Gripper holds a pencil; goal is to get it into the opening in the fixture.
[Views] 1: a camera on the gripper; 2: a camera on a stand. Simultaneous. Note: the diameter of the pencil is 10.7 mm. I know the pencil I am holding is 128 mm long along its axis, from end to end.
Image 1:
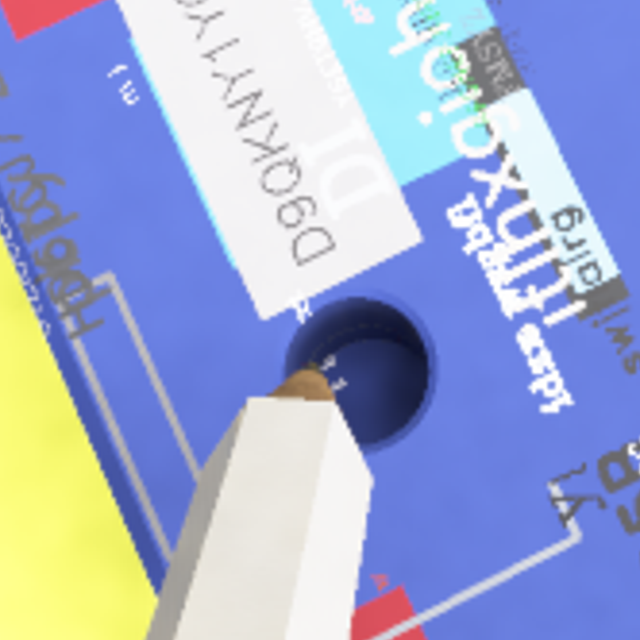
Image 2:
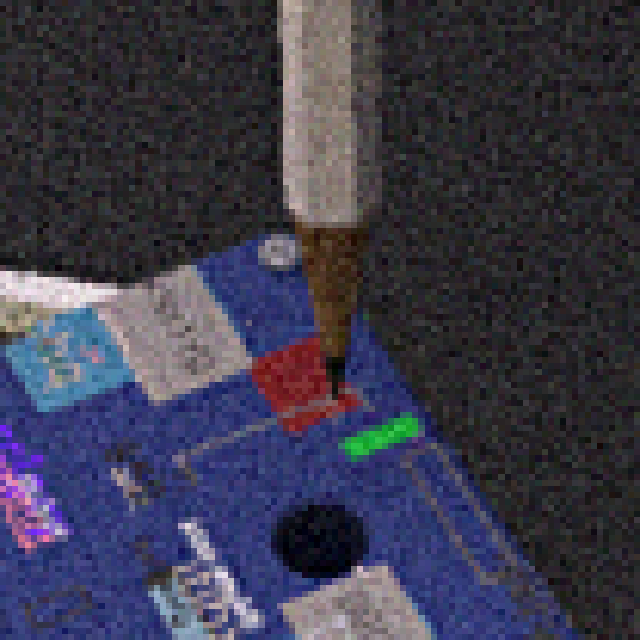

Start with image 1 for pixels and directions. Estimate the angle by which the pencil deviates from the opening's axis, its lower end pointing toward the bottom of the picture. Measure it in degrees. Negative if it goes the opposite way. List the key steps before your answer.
Lower end at x=312, y=369
50 mm back along its center line: x=254, y=608
If it were straight, that would be at x=252, y=267
The difference has a component of 334.9 px toward the bottom of the picture
At about 18.77 px/mm, that's 334.9 / 18.77 = 17.8 mm
Its top leans asin(17.8 / 50) = 21° that way, so its lower end points toward the top of the picture
Answer: -21
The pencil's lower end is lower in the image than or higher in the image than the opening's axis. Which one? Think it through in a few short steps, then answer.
Lower end at x=312, y=369, opening at x=355, y=370
Gap along the axis ≈ 23.4 mm
Pushed straight in, it lands at x=332, y=403
Its miss has a component of 33.9 px toward the bottom of the picture
Scale that way ≈ 13.27 px/mm
Offset = 33.9 / 13.27 = 2.6 mm
Answer: Lower
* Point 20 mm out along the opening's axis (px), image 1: x=340, y=338
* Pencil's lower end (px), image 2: x=335, y=396
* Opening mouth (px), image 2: x=321, y=538
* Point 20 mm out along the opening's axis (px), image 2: x=320, y=432
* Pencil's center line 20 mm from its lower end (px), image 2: x=332, y=242
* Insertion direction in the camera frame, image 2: [0.00, 0.67, 0.74]
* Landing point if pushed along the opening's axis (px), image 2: x=335, y=520
